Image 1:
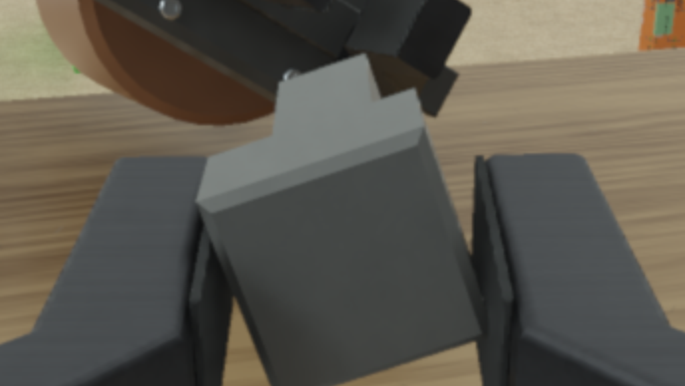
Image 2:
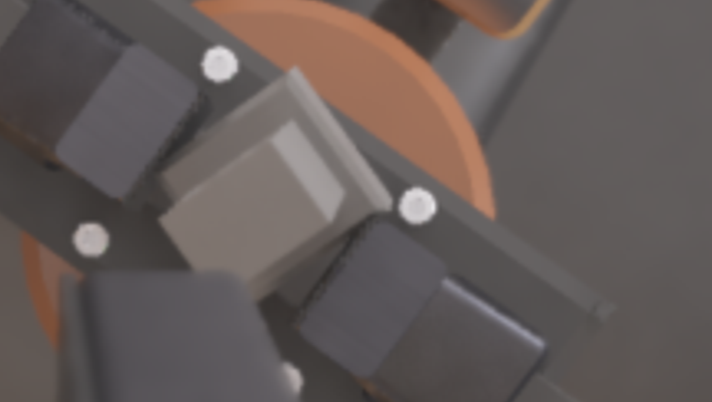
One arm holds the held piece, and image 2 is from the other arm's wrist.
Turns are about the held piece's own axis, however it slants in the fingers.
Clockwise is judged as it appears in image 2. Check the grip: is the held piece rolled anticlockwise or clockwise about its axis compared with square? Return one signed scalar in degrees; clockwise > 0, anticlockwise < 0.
18
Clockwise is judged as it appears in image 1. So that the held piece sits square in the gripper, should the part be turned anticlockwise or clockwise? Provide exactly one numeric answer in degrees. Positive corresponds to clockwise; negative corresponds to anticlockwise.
18
